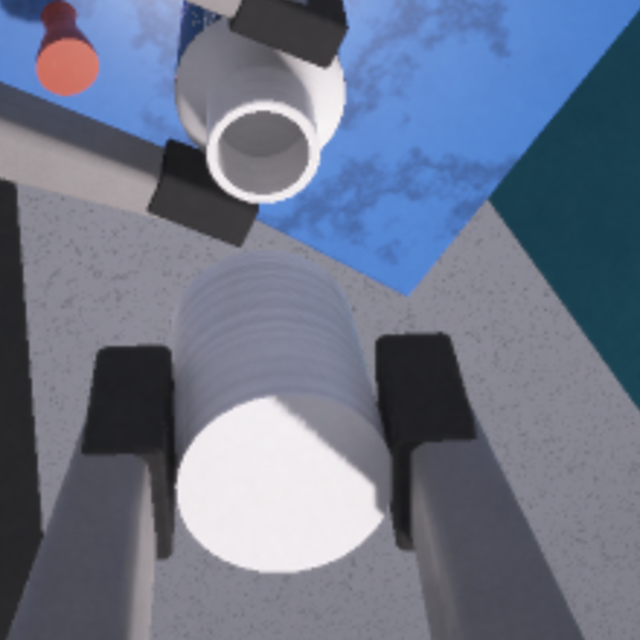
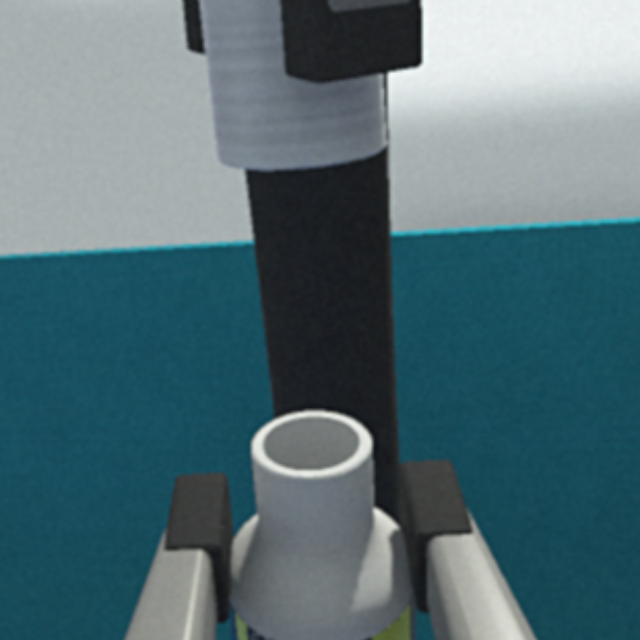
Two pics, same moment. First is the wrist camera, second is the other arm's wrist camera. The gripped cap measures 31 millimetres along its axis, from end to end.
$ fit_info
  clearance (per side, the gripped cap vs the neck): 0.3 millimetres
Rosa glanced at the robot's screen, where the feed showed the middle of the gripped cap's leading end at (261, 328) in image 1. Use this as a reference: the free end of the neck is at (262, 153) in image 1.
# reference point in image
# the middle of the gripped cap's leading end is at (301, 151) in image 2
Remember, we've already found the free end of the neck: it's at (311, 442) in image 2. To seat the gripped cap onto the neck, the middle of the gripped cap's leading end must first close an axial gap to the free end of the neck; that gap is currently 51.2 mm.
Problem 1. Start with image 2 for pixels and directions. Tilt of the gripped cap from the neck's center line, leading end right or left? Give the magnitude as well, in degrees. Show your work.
Leading end at (301, 151)
10 mm back along its center line: (295, 84)
If it were straight, that would be at (297, 85)
The difference has a component of 1.6 px left
At about 6.8 px/mm, that's 1.6 / 6.8 = 0.2 mm
Its rear end leans asin(0.2 / 10) = 1° that way, so its leading end points right
Answer: right, 1°
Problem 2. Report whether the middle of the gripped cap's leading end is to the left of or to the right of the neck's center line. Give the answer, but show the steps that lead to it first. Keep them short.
Leading end at (301, 151), neck at (311, 442)
Gap along the axis ≈ 51.2 mm
Pushed straight on, it lands at (320, 445)
Its miss has a component of 8.8 px right
Scale that way ≈ 5.89 px/mm
Offset = 8.8 / 5.89 = 1.5 mm
Answer: right
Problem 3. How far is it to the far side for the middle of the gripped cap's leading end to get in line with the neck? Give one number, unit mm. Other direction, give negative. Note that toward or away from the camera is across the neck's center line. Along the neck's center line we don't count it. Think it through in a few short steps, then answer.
Image 2: leading end at (301, 151), neck at (311, 442)
Image 1: leading end at (261, 328), neck at (262, 153)
Let g be the gap along the axis, d the offset away from image 2's camera, and s the offset to the right in image 2
s ≈ 1.5 mm
In image 2 it looks 42.5 mm out along the axis: 0.84 g + 0.54 d = 42.5
In image 1 it looks -1.6 mm across the axis (right is positive): 0.89 d - 0.45 s = -1.6
Solving: g = 51.3 mm, d = -1.0 mm
Answer: 1.0
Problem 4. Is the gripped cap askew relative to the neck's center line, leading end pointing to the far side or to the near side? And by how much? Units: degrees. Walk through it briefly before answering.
If it were straight, the gripped cap would be seen about 76° from end-on
It's seen about 79° from end-on
Its rear end leans 79 - 76 = 3° to the far side, so its leading end points to the near side
Answer: near side, 3°
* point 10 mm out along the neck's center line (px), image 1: (264, 180)
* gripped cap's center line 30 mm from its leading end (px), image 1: (284, 480)
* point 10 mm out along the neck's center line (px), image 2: (307, 390)
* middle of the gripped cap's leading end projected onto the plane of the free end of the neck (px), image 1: (254, 158)
